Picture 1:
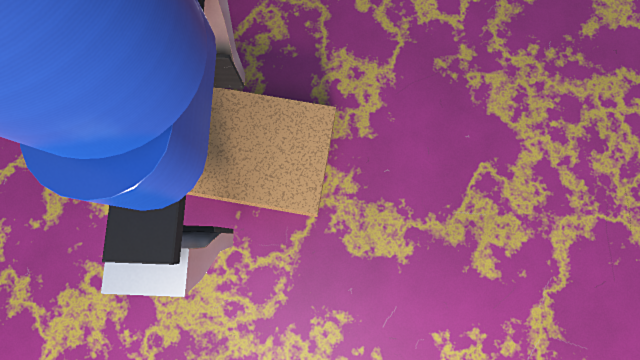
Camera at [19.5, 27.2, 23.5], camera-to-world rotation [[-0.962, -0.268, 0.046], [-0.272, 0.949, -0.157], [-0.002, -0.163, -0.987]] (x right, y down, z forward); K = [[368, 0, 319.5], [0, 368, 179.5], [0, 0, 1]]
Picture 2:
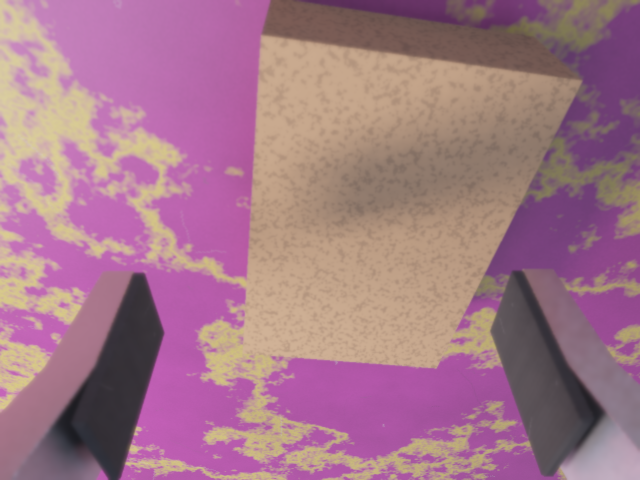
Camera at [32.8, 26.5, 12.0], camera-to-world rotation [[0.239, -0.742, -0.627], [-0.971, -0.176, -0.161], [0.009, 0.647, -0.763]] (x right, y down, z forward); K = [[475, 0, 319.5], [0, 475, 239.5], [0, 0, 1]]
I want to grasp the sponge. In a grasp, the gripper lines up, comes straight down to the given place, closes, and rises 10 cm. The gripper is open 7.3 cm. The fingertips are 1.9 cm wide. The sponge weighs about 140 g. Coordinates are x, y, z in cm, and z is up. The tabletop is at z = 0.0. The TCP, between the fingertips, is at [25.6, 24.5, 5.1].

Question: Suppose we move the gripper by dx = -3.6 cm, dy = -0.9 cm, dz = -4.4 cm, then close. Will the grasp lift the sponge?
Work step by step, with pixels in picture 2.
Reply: Open fingertips: [216, 279] and [435, 277]
Their height above the table: 0.7 cm
Way in: a finger hits the sponge at [459, 303].
Answer: No.

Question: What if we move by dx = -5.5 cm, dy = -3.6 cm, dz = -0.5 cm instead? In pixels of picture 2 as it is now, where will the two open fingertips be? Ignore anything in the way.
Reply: [276, 430] and [515, 428]

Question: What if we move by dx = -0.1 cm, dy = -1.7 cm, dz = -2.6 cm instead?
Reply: [246, 240] and [525, 238]

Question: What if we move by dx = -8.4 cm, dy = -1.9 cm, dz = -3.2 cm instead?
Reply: [223, 392] and [414, 391]

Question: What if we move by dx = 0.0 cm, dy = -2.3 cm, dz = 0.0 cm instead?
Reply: [263, 319] and [594, 317]

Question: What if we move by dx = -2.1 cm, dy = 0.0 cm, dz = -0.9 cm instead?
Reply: [163, 330] and [450, 328]

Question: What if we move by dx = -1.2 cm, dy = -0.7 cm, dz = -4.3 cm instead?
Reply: [215, 224] and [459, 223]

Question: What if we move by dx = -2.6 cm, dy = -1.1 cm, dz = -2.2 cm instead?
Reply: [212, 311] and [467, 309]
